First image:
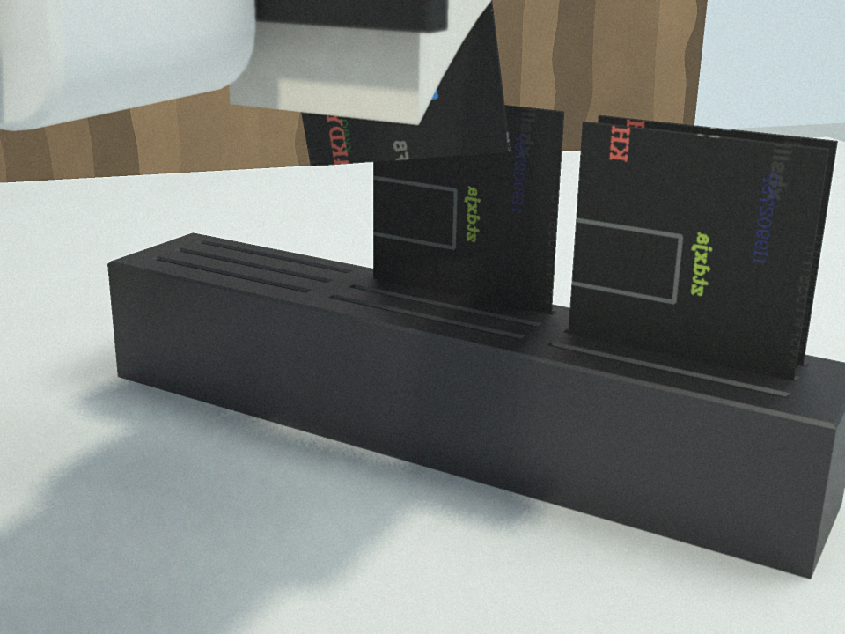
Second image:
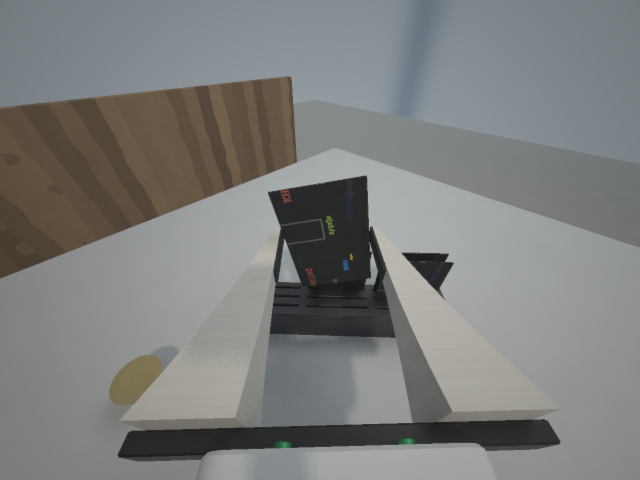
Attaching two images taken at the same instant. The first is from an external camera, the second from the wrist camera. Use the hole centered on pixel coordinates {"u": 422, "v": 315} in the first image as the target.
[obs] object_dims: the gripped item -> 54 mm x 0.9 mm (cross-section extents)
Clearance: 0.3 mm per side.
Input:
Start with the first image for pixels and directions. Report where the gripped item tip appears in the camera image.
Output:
[405, 159]

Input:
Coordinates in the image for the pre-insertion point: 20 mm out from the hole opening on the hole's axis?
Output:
[423, 240]

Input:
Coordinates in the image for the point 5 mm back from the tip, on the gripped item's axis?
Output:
[402, 138]

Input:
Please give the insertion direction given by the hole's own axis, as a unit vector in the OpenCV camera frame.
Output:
[-0.02, 0.94, 0.35]

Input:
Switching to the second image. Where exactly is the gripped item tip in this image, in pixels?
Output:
[336, 282]

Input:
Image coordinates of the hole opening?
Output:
[336, 306]

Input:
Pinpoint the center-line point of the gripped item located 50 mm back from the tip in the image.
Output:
[326, 234]

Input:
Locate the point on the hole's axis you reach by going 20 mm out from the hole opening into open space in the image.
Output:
[338, 293]

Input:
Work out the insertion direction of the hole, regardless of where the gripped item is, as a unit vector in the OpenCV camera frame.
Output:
[0.00, 0.75, 0.66]

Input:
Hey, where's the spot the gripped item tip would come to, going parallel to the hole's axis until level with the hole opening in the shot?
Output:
[333, 310]

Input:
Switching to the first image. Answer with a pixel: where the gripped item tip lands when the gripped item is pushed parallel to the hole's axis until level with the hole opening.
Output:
[403, 318]

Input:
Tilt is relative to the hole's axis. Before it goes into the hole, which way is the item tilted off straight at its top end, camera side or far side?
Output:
Far side

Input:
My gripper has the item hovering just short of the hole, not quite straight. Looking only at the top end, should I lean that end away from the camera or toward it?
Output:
Toward the camera.

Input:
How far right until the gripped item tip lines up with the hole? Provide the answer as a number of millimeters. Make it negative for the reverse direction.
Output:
+4.6

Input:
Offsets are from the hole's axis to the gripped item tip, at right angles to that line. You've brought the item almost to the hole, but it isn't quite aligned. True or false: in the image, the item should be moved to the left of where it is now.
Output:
False

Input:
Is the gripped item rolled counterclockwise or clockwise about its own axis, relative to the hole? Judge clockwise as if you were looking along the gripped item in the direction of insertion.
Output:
counterclockwise

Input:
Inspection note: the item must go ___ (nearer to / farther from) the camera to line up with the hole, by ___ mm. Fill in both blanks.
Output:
Farther from, 2.3 mm

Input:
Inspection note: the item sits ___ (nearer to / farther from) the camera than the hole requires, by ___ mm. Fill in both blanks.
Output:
Nearer to, 2.3 mm

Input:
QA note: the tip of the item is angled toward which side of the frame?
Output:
Right
